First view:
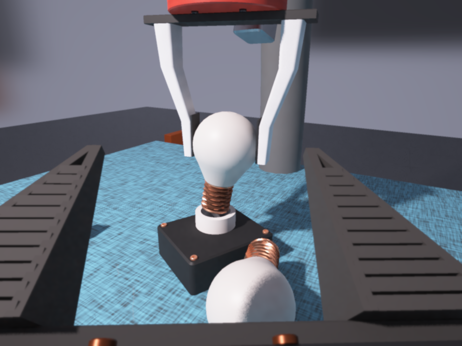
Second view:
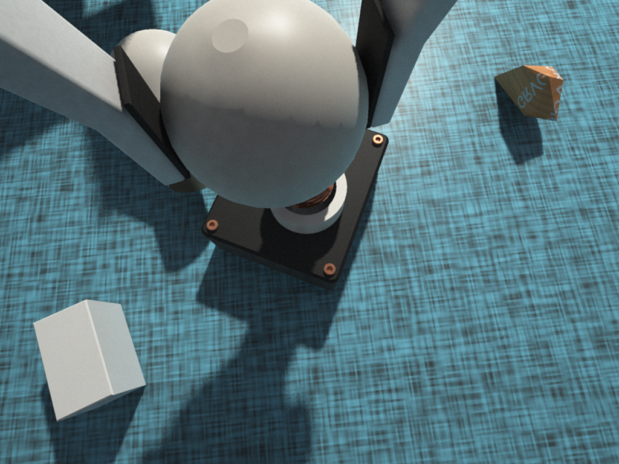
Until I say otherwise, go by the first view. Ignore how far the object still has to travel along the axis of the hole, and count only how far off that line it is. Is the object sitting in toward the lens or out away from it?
in
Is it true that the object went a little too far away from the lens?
No
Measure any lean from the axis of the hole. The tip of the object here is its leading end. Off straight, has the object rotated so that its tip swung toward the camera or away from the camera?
Away from the camera
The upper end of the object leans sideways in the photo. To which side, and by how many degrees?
Right, 9°
